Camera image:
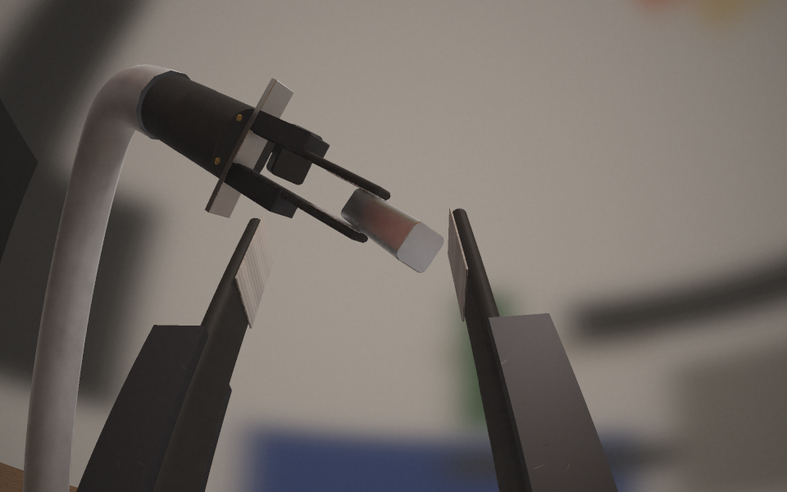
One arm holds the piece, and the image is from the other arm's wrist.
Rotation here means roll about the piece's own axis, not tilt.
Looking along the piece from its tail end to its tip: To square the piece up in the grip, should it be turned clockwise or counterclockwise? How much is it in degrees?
7 degrees clockwise

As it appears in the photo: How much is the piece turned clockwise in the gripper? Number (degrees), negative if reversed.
7

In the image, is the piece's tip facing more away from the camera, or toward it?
toward

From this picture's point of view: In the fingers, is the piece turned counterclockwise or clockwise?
clockwise

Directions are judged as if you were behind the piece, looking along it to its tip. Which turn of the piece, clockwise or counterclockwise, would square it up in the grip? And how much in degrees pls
7 degrees clockwise
